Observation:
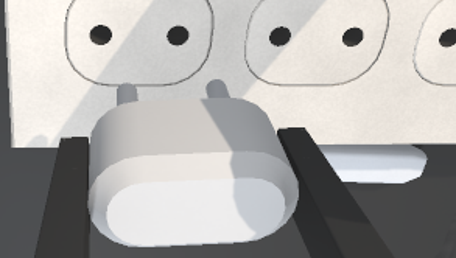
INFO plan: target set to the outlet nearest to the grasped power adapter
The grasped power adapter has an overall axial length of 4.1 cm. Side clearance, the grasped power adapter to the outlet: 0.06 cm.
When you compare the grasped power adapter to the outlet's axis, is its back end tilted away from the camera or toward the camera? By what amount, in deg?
toward, 4°
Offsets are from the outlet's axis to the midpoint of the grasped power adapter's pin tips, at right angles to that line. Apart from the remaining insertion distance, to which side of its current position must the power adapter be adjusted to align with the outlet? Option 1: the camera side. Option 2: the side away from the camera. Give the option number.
1
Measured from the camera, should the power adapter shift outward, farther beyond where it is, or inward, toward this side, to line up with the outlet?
Inward
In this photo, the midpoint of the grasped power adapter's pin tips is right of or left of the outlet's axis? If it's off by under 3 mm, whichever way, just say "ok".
right
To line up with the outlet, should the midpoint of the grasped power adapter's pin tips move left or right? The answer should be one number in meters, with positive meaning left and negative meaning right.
0.0043
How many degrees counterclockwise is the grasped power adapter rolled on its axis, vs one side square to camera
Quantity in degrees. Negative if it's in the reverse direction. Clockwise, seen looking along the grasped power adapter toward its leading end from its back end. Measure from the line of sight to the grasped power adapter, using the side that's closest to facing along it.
-10
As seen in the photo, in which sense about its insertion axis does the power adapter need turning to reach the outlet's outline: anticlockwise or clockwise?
clockwise
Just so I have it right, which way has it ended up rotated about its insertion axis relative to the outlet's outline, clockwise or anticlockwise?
Anticlockwise
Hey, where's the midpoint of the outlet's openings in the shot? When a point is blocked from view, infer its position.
(139, 35)
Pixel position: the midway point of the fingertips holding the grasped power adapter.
(183, 156)
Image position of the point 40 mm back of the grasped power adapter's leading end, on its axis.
(195, 207)
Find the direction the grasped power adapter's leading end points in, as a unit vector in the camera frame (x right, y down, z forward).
[-0.05, -0.44, 0.90]
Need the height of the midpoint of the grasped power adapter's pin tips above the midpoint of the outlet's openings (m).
0.0246 m
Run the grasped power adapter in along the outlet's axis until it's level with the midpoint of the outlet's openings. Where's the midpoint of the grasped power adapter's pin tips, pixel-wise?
(157, 36)
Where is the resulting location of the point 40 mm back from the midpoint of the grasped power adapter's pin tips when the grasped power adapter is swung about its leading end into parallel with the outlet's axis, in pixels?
(204, 219)
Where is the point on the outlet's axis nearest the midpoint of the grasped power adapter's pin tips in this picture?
(150, 88)
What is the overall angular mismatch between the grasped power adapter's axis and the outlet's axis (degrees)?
4°
